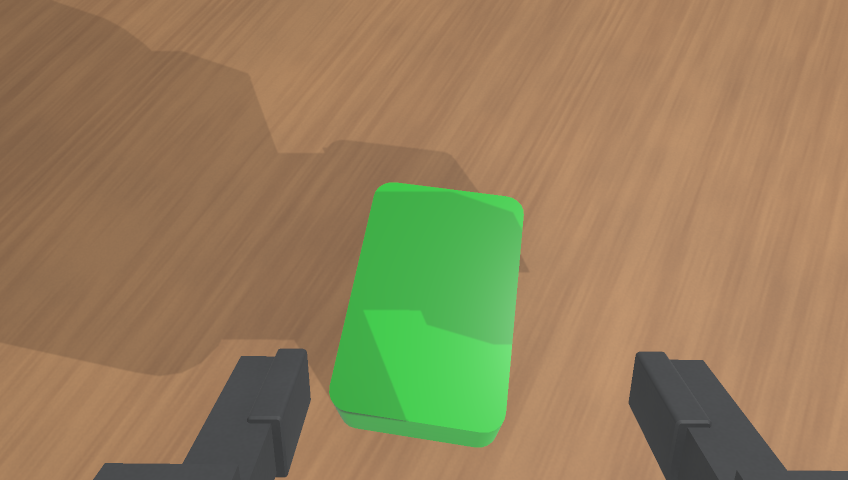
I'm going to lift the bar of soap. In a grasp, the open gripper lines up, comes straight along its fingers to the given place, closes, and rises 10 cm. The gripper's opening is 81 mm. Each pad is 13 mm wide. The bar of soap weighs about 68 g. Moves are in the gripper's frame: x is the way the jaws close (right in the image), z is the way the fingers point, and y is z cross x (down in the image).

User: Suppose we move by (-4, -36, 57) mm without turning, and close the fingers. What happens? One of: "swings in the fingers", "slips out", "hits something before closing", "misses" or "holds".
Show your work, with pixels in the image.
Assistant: Open fingertips: (322, 176) and (578, 178)
Their height above the table: 32 mm
Way in: clear.
Between the pads: nothing. They close 6 mm to the side of it.
Answer: misses
